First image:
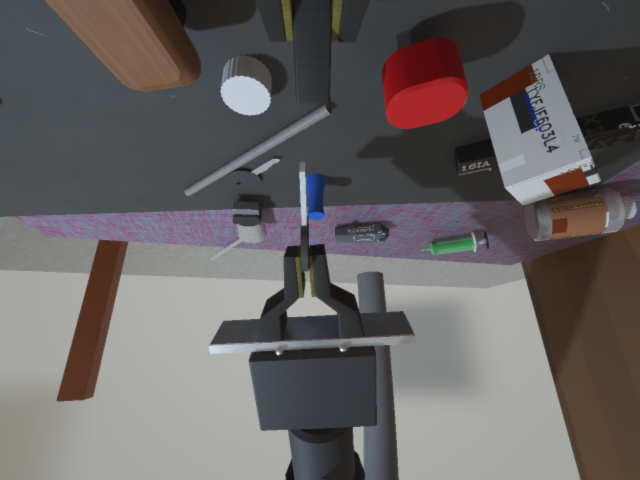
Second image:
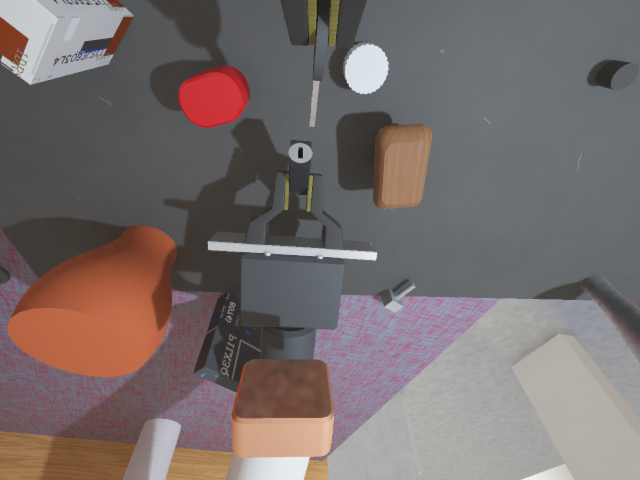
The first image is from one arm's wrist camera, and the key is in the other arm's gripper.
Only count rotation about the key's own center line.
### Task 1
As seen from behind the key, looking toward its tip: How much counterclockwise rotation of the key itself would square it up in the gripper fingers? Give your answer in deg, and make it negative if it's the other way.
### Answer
0.0
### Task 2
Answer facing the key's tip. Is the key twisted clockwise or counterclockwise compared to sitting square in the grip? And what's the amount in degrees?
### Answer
0.0 degrees
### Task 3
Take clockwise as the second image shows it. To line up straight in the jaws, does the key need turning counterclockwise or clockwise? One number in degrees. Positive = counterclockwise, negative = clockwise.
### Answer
0.0
